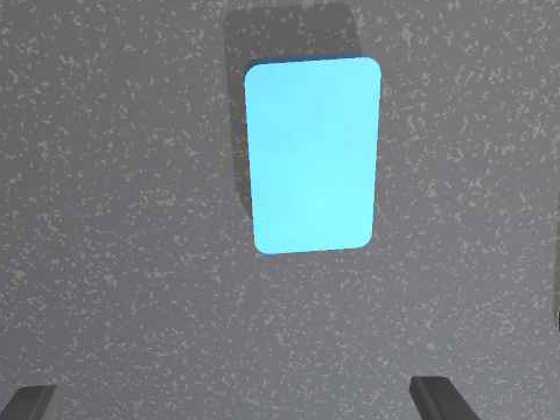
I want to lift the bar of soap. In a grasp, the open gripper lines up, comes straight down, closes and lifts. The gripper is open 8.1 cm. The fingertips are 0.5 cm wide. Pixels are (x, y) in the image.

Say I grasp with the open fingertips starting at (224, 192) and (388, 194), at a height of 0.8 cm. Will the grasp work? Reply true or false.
true
